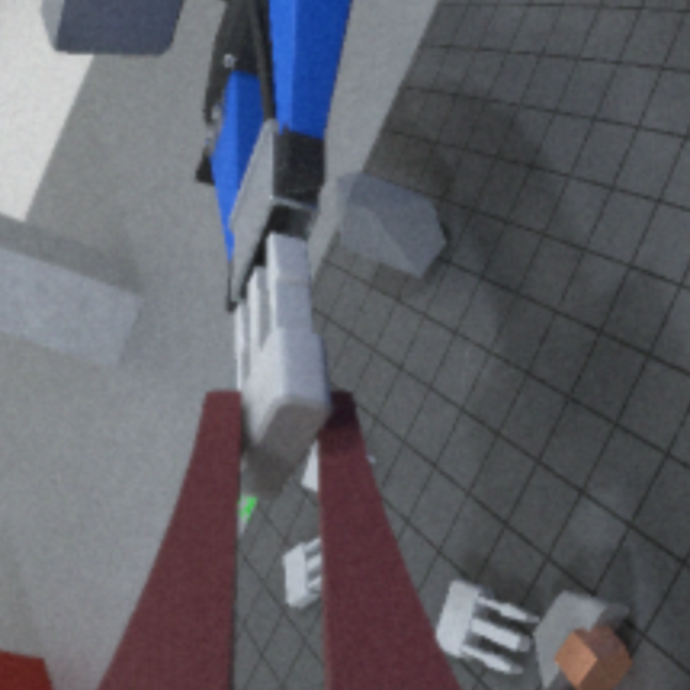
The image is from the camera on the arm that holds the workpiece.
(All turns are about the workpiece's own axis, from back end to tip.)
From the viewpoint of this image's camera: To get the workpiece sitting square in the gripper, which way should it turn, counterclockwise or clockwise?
counterclockwise
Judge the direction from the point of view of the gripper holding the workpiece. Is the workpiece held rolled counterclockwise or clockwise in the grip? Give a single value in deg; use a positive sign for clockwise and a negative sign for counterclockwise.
19
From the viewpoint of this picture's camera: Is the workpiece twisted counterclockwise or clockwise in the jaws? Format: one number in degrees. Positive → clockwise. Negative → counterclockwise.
19
